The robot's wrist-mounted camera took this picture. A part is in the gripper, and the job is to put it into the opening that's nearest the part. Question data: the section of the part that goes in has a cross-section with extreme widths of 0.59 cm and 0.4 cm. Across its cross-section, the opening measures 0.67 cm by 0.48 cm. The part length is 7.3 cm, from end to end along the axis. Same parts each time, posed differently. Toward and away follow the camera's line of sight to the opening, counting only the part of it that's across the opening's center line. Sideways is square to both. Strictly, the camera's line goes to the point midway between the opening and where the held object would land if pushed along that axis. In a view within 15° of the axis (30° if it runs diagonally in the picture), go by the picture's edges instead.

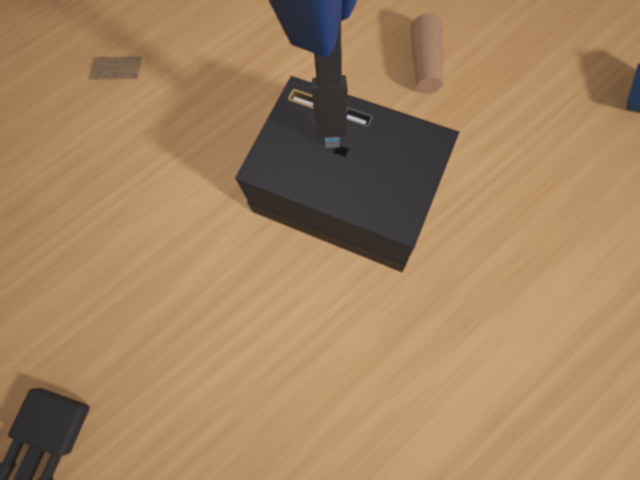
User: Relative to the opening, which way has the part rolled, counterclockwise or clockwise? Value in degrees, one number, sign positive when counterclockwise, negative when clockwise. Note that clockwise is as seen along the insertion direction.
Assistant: 27

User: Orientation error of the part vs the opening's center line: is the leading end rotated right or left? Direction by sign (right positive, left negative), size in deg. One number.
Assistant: 0

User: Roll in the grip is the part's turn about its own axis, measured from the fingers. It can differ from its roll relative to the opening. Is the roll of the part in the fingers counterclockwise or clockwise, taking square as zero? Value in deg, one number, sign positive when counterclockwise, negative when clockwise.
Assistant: 27

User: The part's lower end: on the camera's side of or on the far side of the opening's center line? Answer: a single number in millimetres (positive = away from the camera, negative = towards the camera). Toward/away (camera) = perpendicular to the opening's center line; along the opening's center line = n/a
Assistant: 2
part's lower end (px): [332, 143]
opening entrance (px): [340, 150]

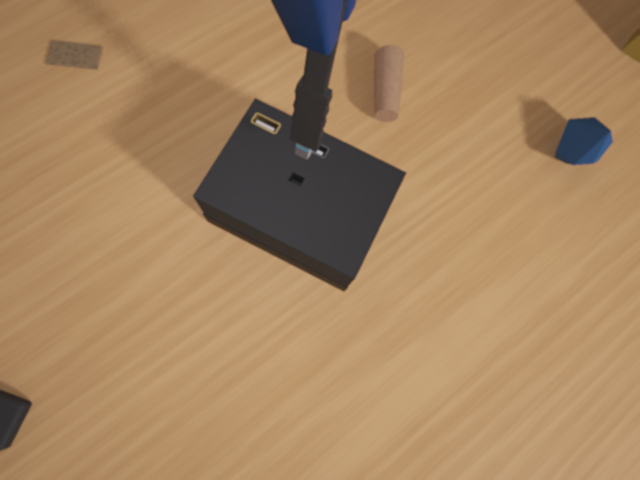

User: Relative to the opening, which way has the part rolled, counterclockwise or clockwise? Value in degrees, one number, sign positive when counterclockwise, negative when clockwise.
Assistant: 0

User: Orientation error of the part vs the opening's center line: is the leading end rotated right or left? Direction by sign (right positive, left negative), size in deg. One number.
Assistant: -3

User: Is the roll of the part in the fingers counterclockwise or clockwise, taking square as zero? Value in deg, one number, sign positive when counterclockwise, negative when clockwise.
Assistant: -2

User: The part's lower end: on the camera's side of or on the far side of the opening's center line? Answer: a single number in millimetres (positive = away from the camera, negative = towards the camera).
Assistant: 5
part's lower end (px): [302, 153]
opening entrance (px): [296, 179]

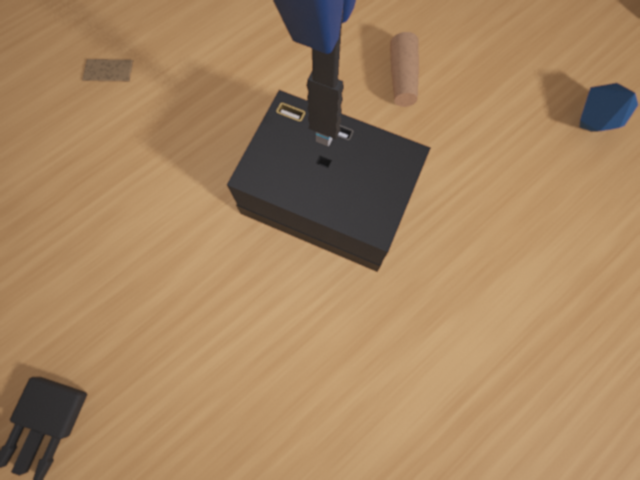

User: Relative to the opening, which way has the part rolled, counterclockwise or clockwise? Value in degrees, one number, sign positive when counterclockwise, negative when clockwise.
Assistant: 0

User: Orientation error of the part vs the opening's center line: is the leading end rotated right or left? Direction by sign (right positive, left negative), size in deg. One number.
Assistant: 0

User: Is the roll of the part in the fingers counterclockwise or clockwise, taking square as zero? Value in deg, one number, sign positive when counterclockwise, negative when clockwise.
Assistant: 0

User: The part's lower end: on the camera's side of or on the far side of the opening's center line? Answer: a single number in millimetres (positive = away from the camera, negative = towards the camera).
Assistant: 0
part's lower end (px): [324, 140]
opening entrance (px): [323, 161]

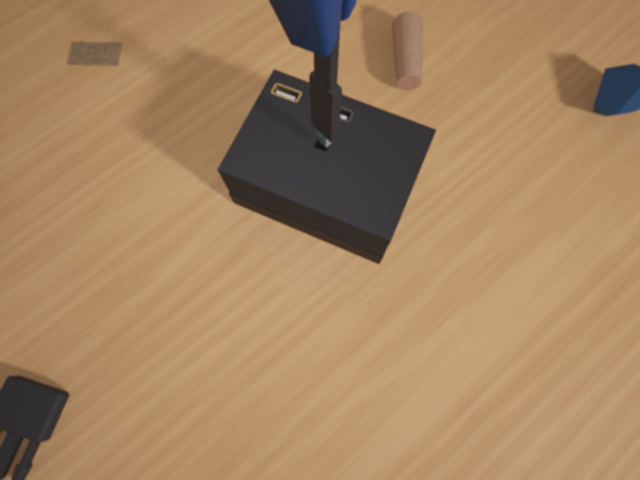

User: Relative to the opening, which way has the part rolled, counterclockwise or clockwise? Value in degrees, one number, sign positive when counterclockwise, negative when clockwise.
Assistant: -24

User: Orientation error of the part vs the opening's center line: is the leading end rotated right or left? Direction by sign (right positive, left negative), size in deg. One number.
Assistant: 0

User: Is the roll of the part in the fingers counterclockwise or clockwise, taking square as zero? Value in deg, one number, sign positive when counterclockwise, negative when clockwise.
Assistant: -24

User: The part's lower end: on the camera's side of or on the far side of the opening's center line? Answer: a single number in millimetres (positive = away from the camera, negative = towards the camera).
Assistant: -1
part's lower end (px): [324, 140]
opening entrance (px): [321, 145]

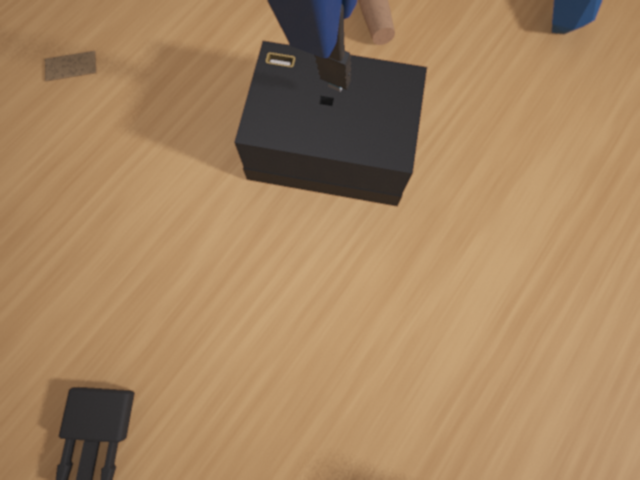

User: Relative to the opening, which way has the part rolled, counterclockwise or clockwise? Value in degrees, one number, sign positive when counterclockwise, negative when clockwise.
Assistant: -13

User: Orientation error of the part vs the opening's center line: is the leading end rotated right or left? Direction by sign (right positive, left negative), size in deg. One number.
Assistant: 4

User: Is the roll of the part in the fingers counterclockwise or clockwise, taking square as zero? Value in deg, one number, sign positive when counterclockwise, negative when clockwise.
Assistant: 1

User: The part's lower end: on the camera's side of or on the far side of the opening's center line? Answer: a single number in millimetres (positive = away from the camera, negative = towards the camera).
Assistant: 0
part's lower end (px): [336, 85]
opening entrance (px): [326, 100]

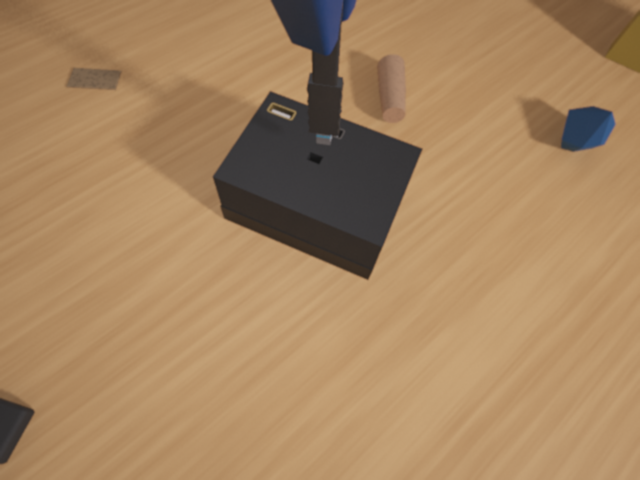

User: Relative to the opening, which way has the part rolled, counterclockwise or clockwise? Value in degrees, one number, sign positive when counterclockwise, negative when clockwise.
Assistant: 14

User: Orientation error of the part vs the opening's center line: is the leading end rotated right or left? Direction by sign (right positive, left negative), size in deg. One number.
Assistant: 3

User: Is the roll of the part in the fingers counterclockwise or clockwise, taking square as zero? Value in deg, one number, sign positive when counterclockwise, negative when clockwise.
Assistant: 14

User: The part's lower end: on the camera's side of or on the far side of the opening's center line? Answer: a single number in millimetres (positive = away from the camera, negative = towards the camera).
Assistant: -1
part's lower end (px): [324, 140]
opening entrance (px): [314, 158]

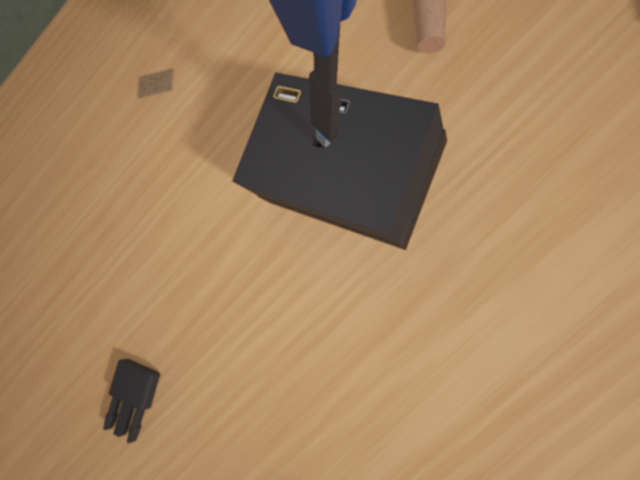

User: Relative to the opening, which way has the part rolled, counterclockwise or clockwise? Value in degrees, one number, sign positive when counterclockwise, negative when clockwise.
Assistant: -24

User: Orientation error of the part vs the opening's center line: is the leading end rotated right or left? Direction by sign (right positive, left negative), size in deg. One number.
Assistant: -20

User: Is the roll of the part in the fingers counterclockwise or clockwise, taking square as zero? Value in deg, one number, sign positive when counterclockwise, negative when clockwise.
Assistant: -24

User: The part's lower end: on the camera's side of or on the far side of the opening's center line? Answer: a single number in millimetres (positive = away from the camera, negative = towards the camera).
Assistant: -4
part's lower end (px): [324, 140]
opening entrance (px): [320, 142]
